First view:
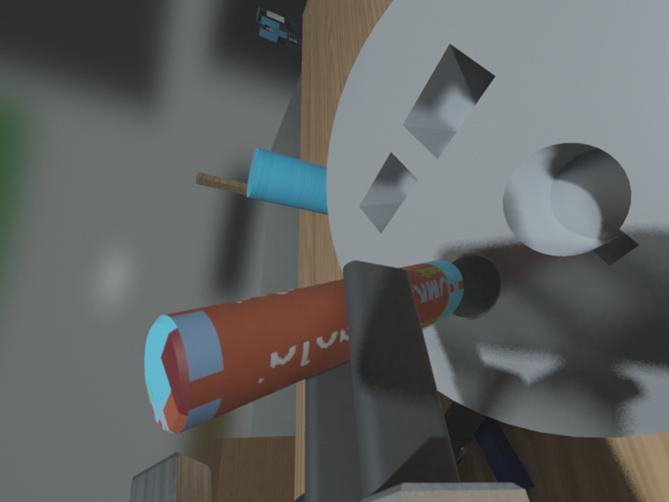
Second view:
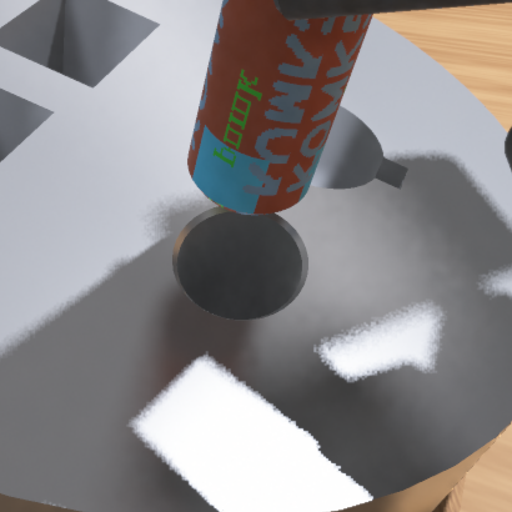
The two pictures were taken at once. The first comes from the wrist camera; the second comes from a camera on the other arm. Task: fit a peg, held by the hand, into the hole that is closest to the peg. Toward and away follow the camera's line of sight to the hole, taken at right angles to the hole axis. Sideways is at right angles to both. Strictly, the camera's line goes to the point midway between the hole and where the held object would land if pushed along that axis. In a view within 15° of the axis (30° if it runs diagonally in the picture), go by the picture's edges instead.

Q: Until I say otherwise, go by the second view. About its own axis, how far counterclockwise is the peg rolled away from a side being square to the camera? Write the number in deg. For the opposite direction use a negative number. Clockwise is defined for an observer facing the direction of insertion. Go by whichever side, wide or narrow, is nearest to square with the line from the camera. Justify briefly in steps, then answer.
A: Across its tip, its midline runs from [200, 150] to [298, 194]
Square to the camera, that would run from [198, 154] to [300, 189]
So it's rolled about 9° clockwise
So: -9
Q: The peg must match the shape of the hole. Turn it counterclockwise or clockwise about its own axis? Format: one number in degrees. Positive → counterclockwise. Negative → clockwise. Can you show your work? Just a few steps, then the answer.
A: Across its tip, its midline runs from [200, 150] to [298, 194]
Matched to the hole, that would run from [200, 150] to [298, 194]
So it's rolled about 0°
So: 0
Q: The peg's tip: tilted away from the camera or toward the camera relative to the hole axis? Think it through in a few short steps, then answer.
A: If it were straight, the peg would be seen about 53° from end-on
It's seen about 59° from end-on
Its rear end leans 59 - 53 = 6° away from the camera, so its tip points toward the camera
So: toward
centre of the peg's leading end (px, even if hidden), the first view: [434, 291]
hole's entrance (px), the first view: [466, 287]
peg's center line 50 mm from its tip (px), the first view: [338, 321]
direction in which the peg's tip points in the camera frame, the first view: [0.73, -0.09, 0.68]
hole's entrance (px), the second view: [243, 258]
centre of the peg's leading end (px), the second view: [249, 172]
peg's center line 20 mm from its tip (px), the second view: [282, 62]
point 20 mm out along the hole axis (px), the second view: [268, 174]
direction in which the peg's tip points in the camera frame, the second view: [-0.33, 0.65, 0.68]
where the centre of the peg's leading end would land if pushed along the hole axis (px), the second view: [227, 251]
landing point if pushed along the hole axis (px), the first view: [461, 281]
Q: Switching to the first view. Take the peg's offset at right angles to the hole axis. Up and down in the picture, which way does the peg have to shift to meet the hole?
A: Down
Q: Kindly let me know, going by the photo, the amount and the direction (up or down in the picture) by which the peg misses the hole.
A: Up, 3.0 mm
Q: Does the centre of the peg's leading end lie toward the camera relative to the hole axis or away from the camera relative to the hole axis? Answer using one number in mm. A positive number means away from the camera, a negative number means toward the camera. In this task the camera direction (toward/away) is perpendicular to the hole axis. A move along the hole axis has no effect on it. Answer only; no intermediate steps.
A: +0.9
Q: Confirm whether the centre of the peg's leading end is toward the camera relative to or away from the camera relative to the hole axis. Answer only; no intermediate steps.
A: away
